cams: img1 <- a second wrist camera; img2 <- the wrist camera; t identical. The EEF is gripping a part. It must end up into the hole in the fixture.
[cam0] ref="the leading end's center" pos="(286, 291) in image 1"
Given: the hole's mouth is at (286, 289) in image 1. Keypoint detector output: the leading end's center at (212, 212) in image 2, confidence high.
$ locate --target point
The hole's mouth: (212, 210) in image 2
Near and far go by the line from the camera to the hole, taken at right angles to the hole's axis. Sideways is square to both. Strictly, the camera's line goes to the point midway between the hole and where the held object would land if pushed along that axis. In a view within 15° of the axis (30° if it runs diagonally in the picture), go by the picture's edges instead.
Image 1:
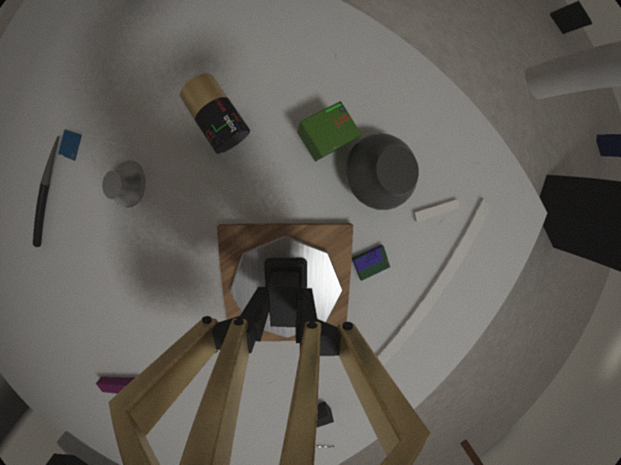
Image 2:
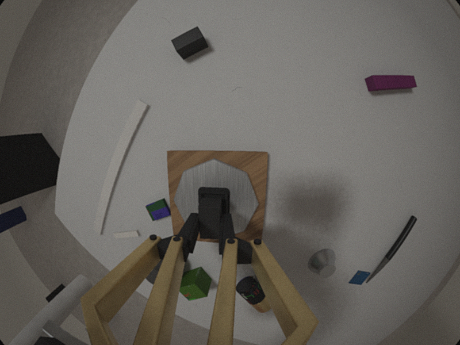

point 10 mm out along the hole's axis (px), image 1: (286, 295)
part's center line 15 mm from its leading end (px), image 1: (284, 302)
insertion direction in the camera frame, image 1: [-0.10, -0.20, 0.97]
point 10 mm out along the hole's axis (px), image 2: (210, 215)
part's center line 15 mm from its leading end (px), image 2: (210, 220)
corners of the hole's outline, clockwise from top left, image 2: (202, 194), (223, 195), (223, 226), (203, 224)
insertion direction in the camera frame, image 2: [0.09, -0.18, 0.98]
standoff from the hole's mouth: 4 mm
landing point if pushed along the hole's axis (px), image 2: (212, 210)
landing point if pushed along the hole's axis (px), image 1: (286, 289)

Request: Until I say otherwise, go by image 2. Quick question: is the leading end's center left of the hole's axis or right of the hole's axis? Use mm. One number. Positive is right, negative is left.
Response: 0

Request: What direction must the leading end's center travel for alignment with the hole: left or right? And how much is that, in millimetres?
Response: 0 mm

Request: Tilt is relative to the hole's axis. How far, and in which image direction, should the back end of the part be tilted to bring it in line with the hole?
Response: 5° to the left

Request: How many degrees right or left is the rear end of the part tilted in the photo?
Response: 5° right.

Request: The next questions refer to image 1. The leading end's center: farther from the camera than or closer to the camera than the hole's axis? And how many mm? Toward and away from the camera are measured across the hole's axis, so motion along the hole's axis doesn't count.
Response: 0 mm
